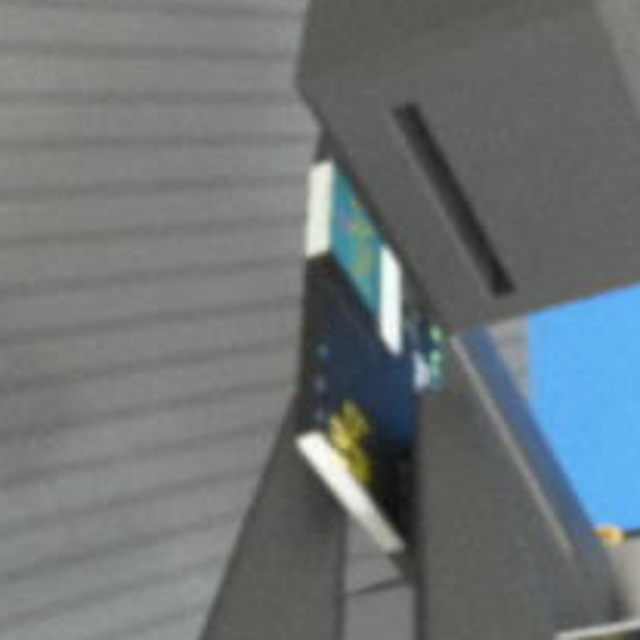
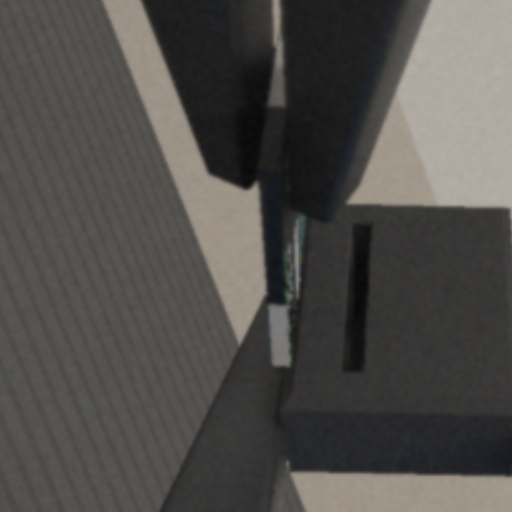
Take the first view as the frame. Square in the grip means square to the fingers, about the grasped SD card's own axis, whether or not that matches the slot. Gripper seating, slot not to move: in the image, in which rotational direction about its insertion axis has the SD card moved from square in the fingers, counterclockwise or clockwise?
Counterclockwise
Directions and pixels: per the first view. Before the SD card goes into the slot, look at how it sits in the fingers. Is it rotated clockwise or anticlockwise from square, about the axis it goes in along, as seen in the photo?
It's rotated anticlockwise from square.
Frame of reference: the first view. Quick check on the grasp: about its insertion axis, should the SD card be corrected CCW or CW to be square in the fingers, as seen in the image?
CW
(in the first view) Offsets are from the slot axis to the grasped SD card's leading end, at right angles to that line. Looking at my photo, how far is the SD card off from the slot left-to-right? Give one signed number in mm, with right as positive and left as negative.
-6.8 mm
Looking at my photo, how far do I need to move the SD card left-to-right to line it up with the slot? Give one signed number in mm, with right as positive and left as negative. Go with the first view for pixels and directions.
+6.8 mm
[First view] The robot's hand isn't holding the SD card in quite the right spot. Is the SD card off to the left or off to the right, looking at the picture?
It's off to the left.
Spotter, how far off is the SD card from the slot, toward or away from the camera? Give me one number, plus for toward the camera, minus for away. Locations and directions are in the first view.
-4.8 mm
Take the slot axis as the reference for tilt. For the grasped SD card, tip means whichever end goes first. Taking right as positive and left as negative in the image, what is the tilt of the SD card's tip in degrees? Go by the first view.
-4°
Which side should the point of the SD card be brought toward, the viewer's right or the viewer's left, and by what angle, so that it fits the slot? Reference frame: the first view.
The viewer's right, 4°
